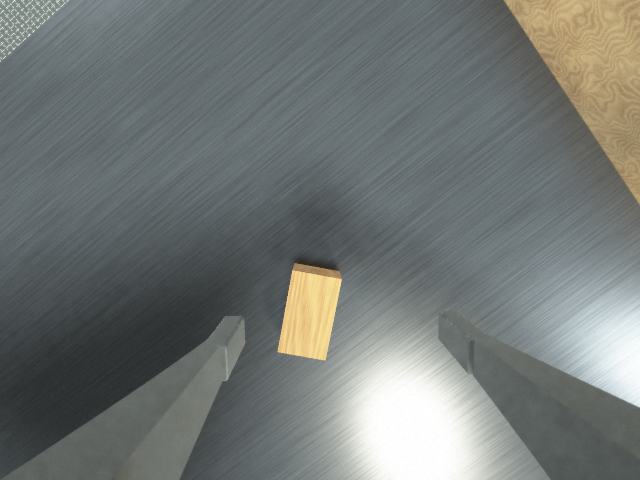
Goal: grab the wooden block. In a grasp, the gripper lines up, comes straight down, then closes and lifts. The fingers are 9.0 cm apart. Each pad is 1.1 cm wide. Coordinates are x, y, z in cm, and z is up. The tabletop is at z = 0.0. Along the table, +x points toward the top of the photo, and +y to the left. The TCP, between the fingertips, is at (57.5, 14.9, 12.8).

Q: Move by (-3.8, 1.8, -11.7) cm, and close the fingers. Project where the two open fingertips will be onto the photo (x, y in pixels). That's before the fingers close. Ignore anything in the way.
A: (252, 320) and (365, 318)

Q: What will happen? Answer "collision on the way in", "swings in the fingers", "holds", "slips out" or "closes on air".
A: holds

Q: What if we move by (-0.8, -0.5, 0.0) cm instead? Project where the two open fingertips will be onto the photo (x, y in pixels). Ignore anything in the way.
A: (255, 346) and (447, 341)

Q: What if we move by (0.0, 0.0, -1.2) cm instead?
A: (249, 321) and (430, 316)
